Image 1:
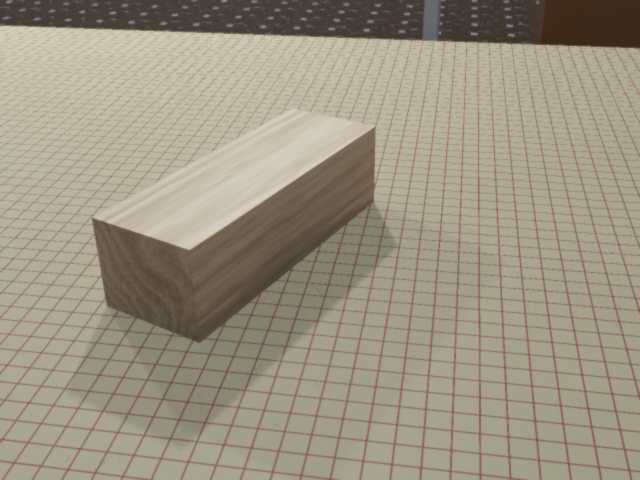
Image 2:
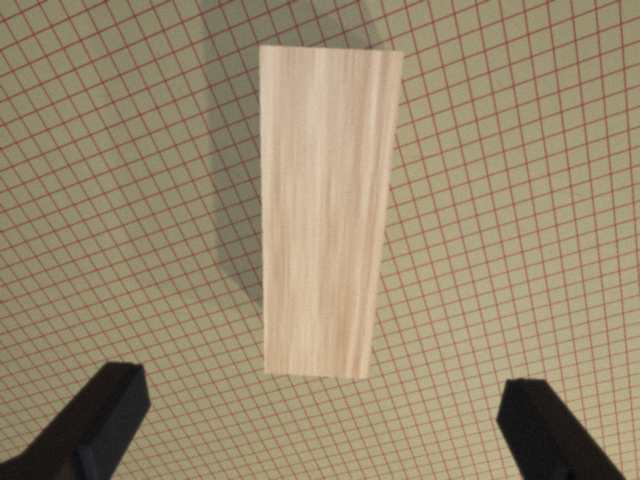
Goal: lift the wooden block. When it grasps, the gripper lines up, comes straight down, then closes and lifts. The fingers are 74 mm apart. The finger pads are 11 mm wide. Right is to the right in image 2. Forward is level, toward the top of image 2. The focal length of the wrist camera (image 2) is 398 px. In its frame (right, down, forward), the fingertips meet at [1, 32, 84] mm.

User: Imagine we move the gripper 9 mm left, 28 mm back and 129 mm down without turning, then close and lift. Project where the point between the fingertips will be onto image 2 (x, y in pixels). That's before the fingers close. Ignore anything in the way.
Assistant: [312, 255]

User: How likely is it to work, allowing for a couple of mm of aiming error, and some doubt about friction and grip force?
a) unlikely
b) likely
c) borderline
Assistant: b

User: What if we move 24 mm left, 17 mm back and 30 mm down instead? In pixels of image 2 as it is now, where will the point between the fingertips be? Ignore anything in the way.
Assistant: [243, 362]

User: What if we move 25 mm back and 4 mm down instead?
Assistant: [322, 458]
